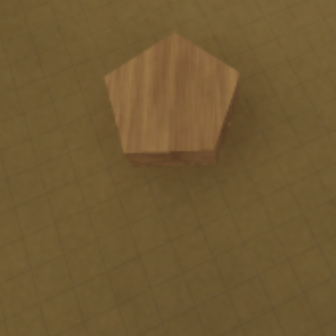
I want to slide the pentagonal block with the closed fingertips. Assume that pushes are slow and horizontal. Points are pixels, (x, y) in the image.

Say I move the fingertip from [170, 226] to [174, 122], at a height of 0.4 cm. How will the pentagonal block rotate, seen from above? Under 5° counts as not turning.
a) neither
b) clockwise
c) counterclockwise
a
